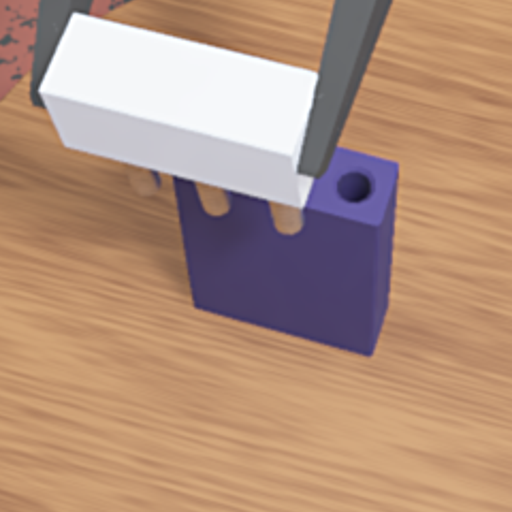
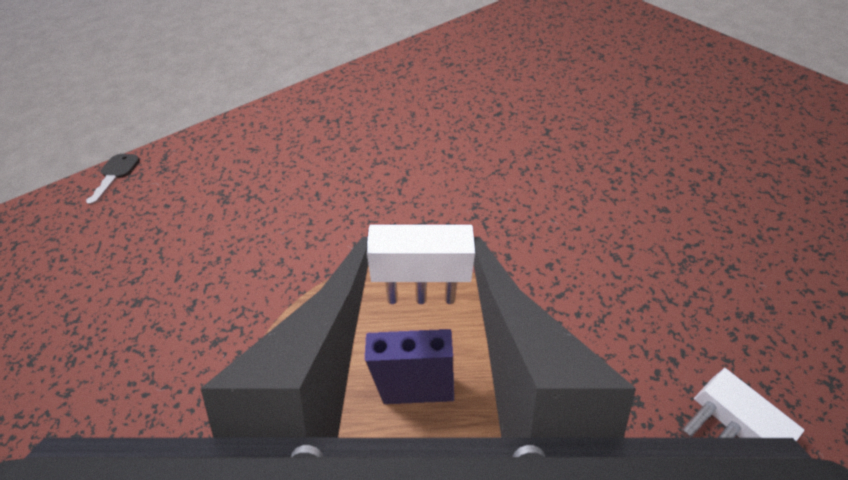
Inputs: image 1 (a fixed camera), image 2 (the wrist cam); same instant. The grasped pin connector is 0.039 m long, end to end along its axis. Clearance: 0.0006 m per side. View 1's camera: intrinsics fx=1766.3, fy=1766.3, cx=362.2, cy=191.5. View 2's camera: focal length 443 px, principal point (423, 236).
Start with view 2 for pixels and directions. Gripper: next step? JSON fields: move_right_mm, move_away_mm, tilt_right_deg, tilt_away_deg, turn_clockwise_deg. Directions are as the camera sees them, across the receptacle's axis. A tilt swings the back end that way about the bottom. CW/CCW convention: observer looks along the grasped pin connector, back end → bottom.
{"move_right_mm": -8.3, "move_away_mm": -13.7, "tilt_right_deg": -4, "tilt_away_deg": -3, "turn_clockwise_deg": -1}
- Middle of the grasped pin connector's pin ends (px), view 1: (217, 201)
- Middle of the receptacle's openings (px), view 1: (285, 166)
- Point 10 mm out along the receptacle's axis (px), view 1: (283, 136)
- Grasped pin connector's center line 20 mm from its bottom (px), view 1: (198, 143)
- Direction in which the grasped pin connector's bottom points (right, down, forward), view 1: [0.06, 0.43, 0.90]
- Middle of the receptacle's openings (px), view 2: (408, 344)
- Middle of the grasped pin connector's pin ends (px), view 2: (421, 299)
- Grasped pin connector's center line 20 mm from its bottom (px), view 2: (421, 270)
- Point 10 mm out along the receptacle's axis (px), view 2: (406, 333)
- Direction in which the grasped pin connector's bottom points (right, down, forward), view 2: [0.00, 0.66, 0.75]
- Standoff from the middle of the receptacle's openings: 10.8 mm
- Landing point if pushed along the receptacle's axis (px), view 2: (422, 312)
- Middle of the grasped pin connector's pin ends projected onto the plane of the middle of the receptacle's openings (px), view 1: (220, 232)
